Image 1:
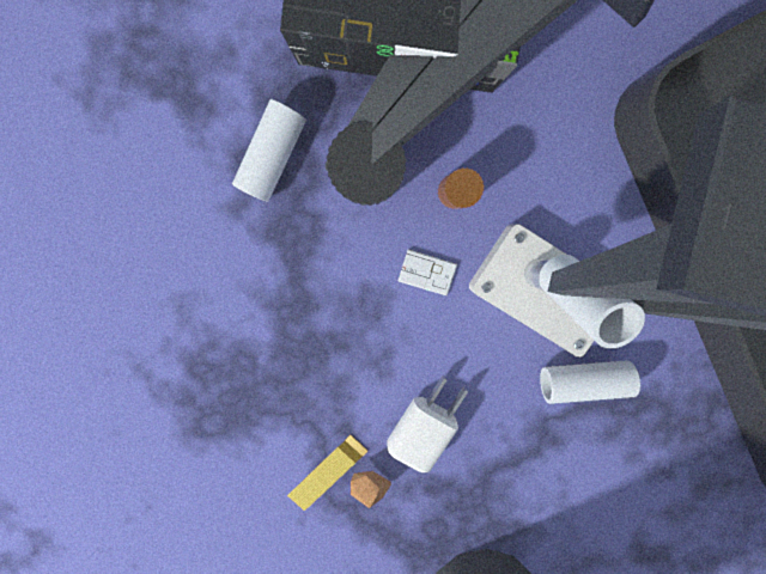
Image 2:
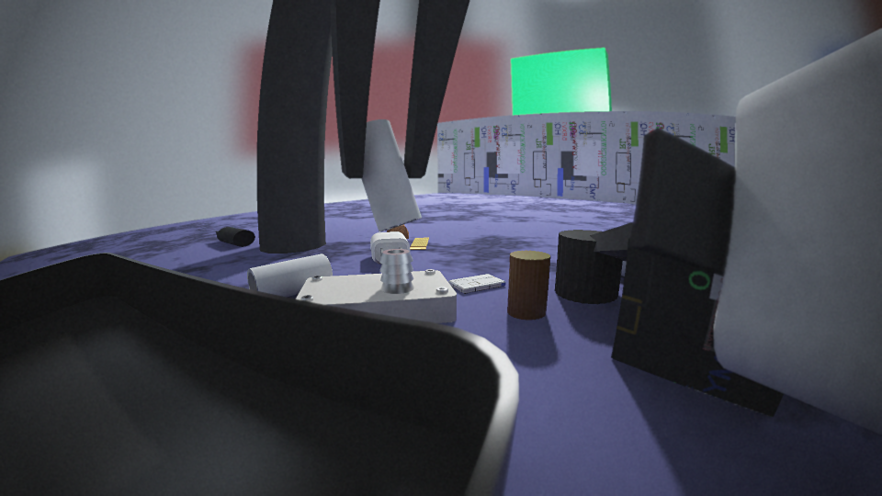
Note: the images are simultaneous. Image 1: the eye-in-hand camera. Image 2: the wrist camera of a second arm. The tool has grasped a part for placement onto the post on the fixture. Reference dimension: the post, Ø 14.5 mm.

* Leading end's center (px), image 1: (559, 274)
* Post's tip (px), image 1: (550, 277)
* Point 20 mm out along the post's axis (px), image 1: (568, 283)
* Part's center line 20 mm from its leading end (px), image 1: (584, 295)
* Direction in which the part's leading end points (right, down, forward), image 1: [-0.13, -0.45, 0.88]
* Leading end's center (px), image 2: (400, 225)
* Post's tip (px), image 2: (395, 251)
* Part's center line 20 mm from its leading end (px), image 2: (385, 179)
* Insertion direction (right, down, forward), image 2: [0.01, 0.98, 0.21]
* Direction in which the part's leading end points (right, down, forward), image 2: [0.32, 0.94, 0.07]
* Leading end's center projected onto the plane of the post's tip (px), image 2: (401, 252)
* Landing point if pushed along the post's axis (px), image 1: (549, 271)
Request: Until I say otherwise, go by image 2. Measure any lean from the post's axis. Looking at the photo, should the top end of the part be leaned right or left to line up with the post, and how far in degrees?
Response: Right, 17°
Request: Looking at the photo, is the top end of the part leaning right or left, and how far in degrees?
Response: Left, 17°
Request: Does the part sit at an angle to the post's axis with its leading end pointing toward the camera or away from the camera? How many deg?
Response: 10° toward
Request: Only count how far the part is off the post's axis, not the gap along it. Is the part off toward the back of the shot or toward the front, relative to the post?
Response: Toward the front
